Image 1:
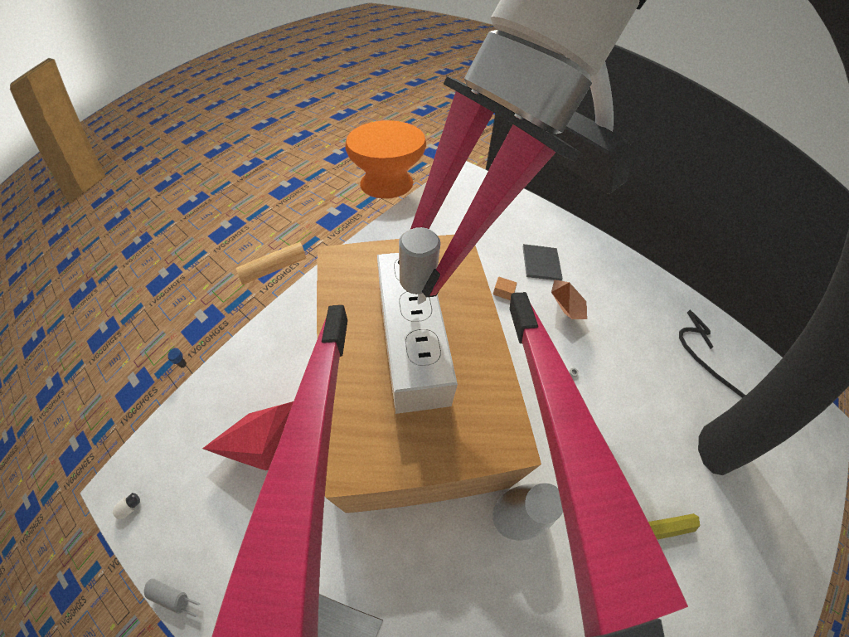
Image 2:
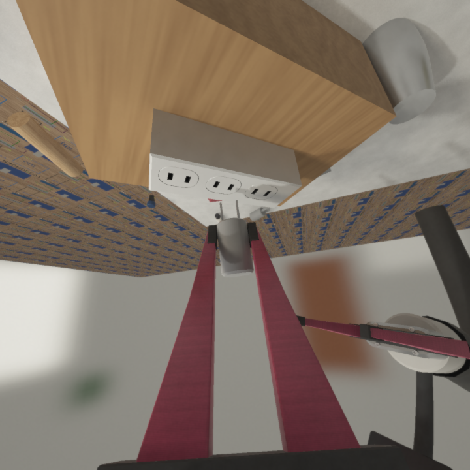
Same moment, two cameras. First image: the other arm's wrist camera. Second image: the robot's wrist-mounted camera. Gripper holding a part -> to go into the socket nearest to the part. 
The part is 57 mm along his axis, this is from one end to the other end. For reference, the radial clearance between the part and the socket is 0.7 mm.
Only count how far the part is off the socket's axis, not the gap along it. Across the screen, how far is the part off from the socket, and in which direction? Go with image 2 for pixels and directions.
2.9 mm to the right

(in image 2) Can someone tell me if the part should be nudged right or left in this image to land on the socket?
It should be nudged left.

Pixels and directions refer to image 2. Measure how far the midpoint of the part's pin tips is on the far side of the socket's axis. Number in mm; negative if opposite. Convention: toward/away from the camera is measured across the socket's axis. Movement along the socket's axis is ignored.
1.2

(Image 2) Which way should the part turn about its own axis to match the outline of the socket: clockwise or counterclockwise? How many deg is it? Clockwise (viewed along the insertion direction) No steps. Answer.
clockwise, 24°

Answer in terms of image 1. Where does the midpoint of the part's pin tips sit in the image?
(416,295)

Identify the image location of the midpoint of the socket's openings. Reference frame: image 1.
(415,305)

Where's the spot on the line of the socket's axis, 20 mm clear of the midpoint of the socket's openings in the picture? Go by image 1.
(416,288)

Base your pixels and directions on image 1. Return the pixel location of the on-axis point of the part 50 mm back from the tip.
(419,248)

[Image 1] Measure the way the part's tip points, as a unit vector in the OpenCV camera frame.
[-0.05, 0.51, 0.86]

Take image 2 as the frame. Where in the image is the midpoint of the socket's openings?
(223,185)

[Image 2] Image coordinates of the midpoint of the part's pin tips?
(228,203)

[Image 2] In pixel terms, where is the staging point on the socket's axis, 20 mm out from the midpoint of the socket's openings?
(225,207)

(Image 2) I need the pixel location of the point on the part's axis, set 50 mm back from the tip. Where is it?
(236,264)

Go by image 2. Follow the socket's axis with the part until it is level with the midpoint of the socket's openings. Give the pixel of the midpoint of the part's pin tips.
(227,186)

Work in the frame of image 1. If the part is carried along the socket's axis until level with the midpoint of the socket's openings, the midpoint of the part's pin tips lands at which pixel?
(416,308)
